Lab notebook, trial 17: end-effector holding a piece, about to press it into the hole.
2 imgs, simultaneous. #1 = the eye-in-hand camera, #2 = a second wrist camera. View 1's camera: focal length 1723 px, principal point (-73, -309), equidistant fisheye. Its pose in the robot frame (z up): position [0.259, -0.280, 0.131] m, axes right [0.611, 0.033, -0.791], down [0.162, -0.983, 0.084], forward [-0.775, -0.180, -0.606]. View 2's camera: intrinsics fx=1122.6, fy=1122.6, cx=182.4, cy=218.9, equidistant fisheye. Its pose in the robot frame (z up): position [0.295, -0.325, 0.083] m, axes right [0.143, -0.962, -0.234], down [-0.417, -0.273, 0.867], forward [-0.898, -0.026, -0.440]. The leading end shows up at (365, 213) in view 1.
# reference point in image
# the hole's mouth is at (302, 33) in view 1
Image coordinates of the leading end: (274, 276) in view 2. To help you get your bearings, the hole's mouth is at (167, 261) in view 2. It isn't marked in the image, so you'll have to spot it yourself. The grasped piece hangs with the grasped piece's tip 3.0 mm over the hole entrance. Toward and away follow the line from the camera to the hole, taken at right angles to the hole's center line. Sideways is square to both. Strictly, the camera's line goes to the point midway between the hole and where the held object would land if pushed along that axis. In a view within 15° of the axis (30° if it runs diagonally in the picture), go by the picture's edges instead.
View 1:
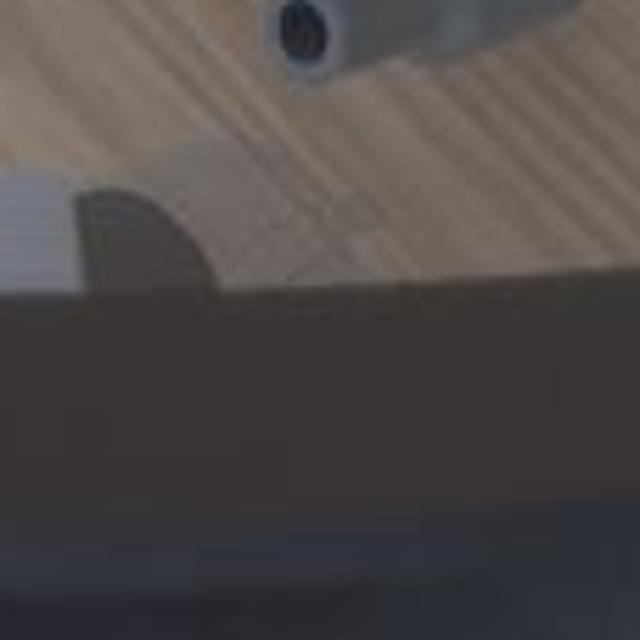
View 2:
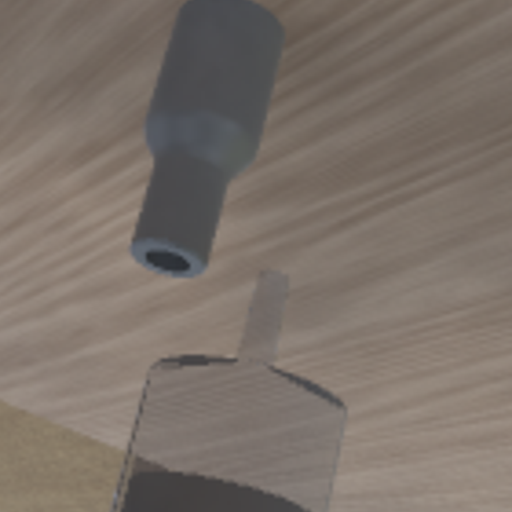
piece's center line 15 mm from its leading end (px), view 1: (228, 276)
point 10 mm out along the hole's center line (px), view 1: (214, 62)
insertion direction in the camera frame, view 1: [0.79, -0.08, 0.61]
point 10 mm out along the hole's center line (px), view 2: (145, 343)
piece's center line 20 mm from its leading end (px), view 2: (231, 463)
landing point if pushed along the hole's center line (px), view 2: (280, 251)
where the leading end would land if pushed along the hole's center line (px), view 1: (389, 202)

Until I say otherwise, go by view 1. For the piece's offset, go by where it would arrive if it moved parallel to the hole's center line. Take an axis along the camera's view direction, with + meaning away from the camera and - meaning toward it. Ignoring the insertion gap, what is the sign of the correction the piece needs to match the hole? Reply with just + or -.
+

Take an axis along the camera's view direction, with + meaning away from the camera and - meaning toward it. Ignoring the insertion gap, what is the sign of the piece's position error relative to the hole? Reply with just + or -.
-

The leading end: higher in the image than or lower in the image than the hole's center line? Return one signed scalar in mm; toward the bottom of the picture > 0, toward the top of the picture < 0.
14.7

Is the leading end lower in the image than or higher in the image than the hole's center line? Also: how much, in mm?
lower, 14.7 mm
